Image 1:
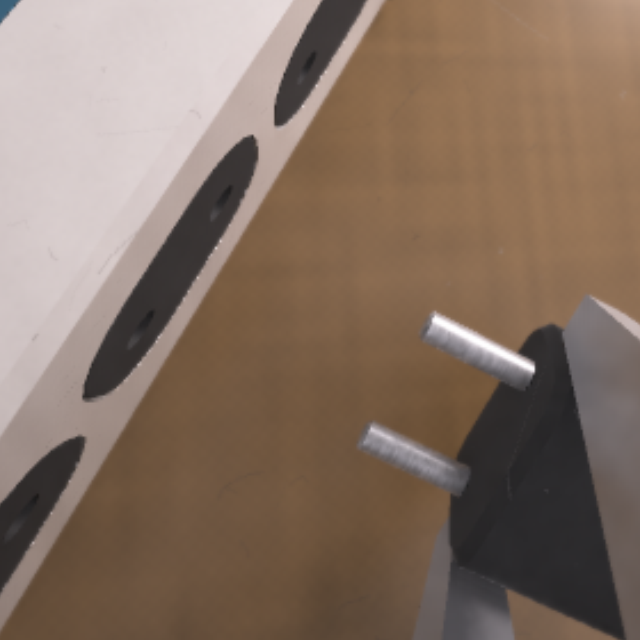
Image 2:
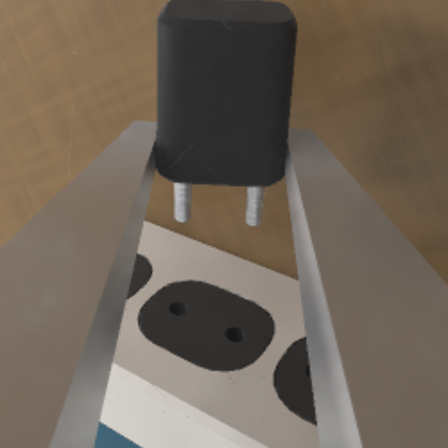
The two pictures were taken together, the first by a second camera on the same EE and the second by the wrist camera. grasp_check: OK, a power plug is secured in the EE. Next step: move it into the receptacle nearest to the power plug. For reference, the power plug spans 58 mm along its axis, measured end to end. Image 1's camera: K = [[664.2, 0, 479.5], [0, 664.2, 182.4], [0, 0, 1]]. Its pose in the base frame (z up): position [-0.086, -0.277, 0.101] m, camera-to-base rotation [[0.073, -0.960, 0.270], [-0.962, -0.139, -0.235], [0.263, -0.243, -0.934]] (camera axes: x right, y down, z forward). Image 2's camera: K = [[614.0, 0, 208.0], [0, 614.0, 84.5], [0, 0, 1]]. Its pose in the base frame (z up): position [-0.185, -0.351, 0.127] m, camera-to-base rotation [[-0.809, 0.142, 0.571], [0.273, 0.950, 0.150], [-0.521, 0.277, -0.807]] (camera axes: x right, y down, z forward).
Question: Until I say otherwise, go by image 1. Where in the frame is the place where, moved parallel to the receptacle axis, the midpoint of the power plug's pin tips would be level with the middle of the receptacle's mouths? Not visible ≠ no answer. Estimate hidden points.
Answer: (179, 274)

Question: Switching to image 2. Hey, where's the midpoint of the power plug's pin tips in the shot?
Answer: (218, 220)

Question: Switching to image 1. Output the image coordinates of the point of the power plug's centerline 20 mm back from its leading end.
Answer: (515, 439)

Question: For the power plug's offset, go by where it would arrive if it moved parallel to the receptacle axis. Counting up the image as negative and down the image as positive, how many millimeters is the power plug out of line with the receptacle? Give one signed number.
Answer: +1.4 mm

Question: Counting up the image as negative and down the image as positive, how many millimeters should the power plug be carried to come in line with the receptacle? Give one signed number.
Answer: -1.4 mm

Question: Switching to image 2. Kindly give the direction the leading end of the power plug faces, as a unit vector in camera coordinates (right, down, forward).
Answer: [-0.03, 0.94, 0.34]

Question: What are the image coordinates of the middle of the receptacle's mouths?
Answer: (206, 321)

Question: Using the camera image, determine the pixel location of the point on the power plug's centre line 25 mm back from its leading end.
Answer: (221, 135)

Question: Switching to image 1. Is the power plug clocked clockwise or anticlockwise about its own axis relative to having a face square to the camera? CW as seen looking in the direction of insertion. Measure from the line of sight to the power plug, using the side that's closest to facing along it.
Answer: Anticlockwise

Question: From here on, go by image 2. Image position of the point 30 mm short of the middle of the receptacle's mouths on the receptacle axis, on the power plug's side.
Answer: (209, 230)

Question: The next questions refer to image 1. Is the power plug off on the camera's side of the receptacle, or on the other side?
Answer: the other side

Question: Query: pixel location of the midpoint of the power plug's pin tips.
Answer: (392, 379)

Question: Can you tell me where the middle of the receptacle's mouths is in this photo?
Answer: (182, 264)

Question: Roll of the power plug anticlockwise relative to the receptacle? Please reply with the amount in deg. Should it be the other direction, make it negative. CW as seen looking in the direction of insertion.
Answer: 29

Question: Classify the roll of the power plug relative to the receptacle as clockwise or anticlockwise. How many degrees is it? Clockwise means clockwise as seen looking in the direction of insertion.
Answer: Anticlockwise, 29 degrees

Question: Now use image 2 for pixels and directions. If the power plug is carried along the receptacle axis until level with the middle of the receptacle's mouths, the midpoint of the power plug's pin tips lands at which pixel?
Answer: (213, 318)

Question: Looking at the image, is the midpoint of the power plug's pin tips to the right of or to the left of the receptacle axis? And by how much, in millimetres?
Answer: Right, 2.1 mm

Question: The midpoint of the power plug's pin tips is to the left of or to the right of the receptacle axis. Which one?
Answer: Right
